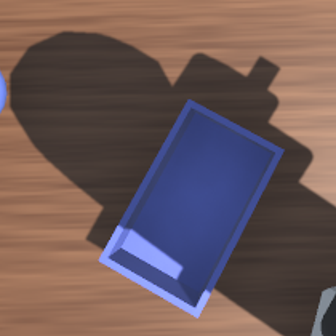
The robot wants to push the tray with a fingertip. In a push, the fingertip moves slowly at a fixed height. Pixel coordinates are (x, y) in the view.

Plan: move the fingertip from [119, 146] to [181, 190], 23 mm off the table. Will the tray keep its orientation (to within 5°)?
Yes.

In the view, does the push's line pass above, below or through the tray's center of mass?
Through it

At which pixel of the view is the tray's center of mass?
[196, 201]

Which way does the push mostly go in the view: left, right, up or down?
right
